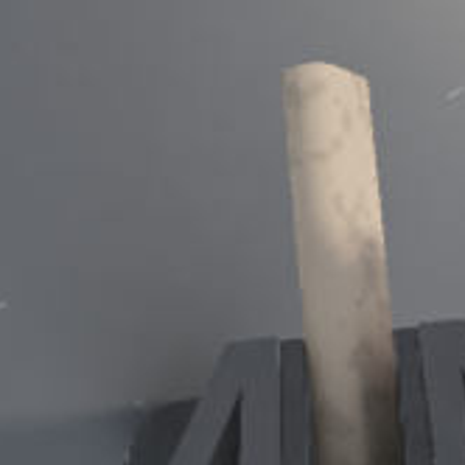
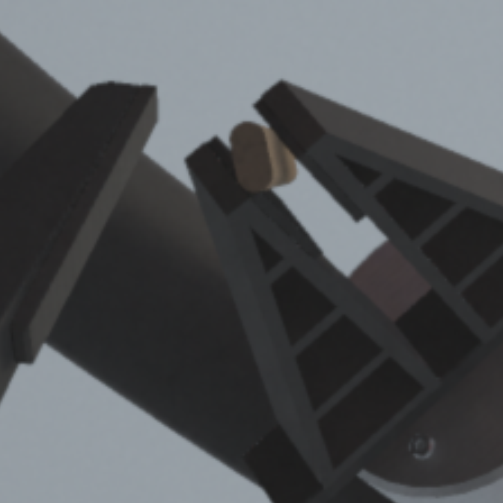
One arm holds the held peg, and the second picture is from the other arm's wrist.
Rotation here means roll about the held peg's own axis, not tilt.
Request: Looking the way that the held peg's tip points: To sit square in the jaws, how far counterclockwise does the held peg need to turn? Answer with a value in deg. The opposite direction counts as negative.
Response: -28
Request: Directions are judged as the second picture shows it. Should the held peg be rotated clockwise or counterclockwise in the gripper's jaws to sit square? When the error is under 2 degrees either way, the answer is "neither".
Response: Counterclockwise
